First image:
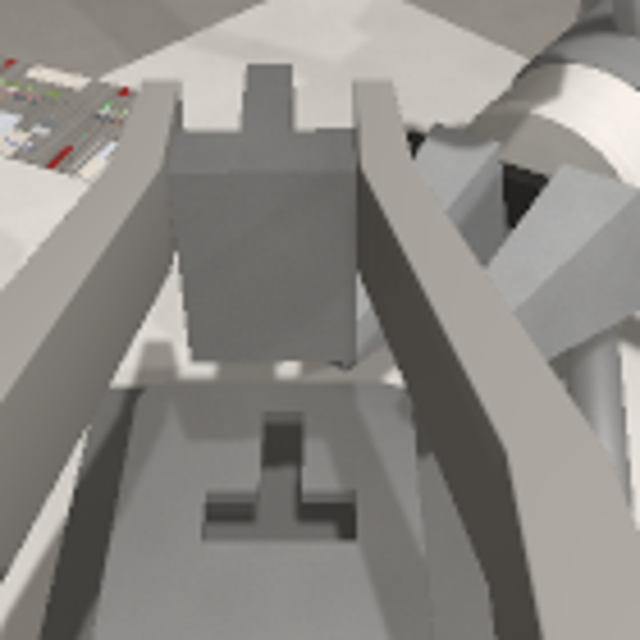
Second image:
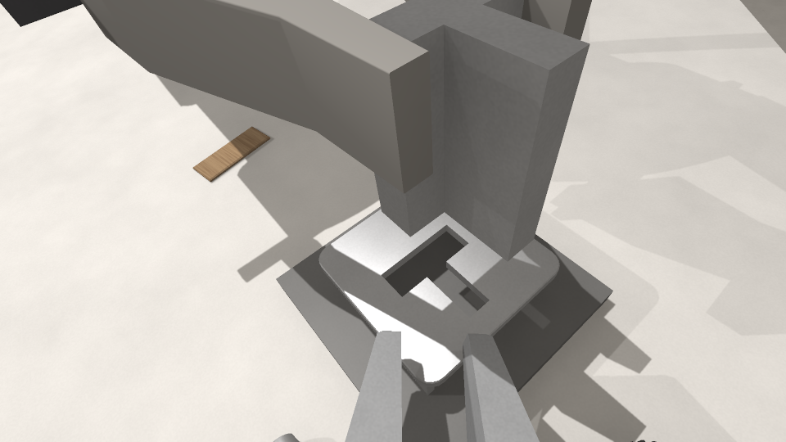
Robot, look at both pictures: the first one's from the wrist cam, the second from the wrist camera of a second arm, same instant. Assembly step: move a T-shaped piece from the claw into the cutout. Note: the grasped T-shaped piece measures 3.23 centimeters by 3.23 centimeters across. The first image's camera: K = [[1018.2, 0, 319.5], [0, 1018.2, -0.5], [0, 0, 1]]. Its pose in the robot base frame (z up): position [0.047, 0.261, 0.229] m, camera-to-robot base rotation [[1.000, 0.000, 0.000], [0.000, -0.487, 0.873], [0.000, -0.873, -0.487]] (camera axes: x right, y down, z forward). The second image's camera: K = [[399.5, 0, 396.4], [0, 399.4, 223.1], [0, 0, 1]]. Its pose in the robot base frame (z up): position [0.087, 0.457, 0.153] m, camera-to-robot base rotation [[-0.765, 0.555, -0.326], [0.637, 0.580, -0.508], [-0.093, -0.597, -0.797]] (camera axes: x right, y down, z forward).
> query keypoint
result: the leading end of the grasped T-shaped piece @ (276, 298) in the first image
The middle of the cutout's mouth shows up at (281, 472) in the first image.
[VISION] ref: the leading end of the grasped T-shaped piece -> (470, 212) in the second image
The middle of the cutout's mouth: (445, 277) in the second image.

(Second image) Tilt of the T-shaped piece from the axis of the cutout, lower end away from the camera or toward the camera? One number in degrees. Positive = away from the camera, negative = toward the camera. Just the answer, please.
-1.9

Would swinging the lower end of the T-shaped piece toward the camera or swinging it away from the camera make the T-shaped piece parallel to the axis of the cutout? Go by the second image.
away

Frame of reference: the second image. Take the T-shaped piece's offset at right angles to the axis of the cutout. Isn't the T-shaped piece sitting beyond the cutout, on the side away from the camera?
No

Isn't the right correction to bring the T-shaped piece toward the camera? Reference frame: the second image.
No

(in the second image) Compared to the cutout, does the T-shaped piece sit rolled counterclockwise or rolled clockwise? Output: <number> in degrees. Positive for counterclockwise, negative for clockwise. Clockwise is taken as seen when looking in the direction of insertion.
0.0

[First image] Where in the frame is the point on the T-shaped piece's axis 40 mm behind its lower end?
(267, 147)

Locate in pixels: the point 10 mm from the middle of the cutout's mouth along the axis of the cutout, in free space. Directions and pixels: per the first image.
(280, 442)

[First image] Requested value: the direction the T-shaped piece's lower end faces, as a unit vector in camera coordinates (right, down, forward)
[0.02, 0.86, 0.51]

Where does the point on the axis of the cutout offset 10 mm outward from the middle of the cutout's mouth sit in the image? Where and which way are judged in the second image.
(445, 262)

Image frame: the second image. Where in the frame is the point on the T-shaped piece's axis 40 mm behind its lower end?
(480, 66)

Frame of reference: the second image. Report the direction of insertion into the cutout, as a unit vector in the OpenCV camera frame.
[0.09, 0.60, 0.80]

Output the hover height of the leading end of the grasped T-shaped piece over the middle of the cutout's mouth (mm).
44 mm

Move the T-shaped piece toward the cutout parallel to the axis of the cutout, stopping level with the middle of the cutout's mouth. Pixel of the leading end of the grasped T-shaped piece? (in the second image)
(463, 292)

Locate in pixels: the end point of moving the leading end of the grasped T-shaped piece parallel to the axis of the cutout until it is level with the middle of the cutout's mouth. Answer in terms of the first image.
(280, 439)

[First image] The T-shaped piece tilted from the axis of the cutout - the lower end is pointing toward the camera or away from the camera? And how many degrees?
away, 1.5°
